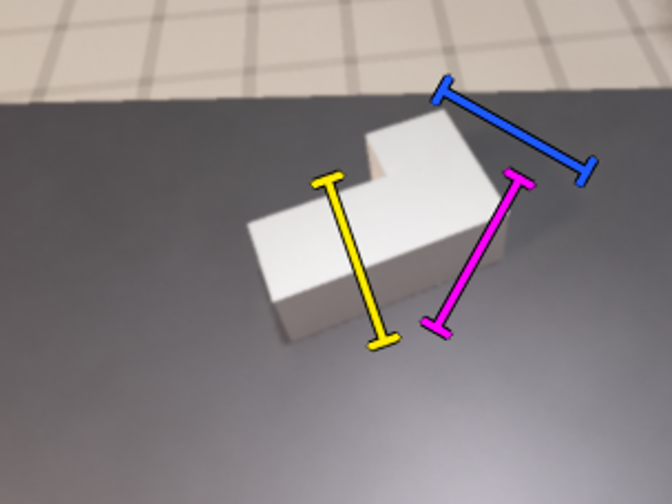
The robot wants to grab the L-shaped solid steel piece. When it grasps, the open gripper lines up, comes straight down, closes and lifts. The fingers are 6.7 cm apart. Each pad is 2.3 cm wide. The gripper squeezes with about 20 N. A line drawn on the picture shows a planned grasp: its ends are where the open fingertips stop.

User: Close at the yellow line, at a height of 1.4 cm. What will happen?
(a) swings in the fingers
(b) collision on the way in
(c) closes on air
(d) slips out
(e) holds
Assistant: e
